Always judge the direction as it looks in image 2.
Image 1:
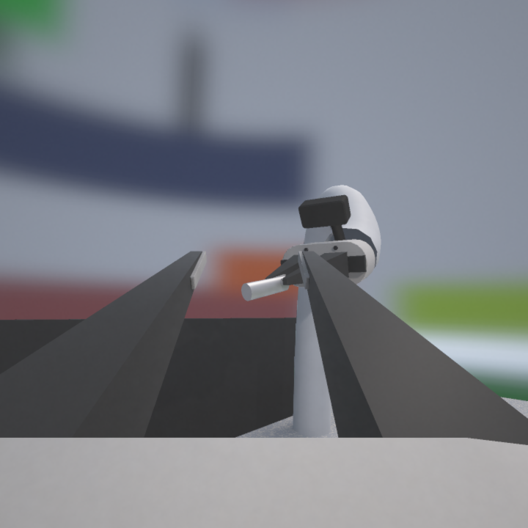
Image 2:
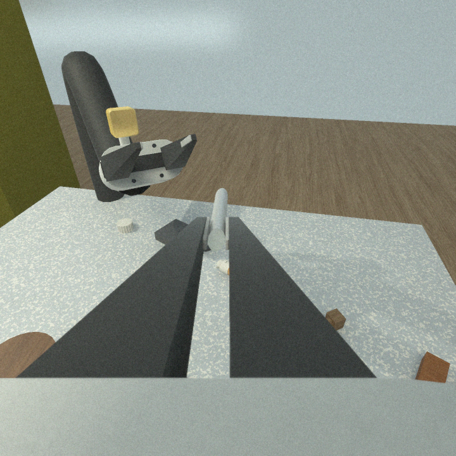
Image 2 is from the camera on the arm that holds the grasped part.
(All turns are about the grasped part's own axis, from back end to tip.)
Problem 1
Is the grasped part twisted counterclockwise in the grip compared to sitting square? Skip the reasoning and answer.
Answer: No
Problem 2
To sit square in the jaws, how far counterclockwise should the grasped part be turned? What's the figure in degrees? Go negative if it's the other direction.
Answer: +9
